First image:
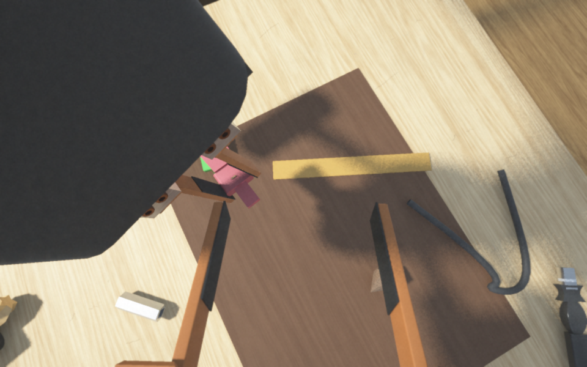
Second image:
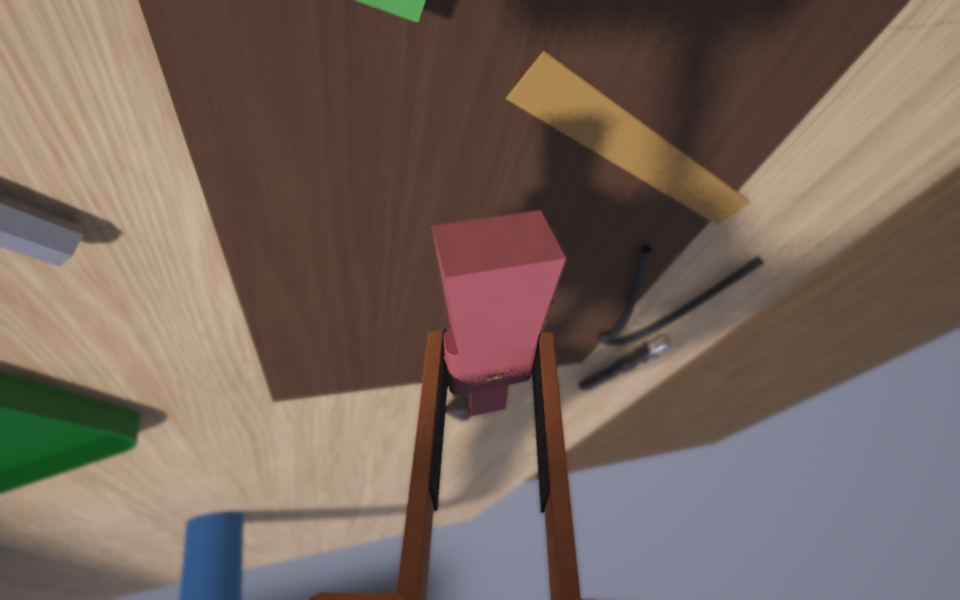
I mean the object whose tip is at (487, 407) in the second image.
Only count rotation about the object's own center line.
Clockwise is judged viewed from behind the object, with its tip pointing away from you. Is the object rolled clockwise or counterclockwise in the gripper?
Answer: Counterclockwise
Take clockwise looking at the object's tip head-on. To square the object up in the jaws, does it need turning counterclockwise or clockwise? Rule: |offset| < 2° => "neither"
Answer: Counterclockwise
